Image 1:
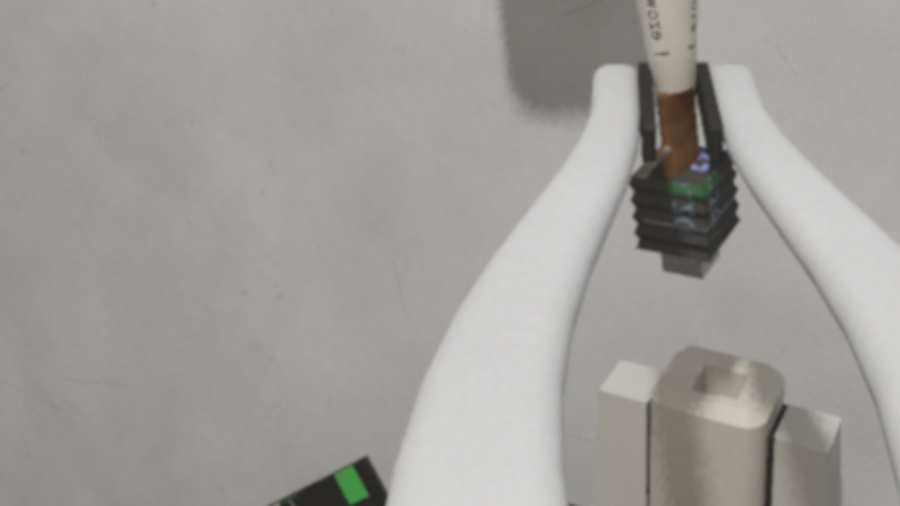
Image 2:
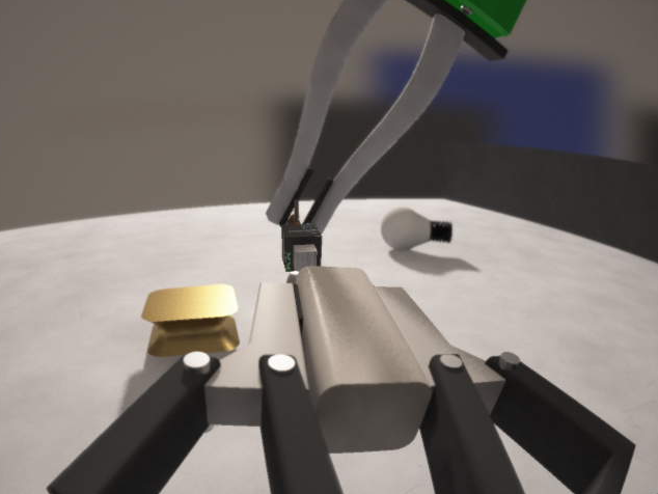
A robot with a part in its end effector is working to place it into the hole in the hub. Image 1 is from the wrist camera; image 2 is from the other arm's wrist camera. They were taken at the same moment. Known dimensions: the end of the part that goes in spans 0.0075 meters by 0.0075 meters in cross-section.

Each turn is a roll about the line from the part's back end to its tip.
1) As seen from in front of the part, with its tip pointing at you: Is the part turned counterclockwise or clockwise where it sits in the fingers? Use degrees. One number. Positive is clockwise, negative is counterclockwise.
-28

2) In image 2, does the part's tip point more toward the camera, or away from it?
toward
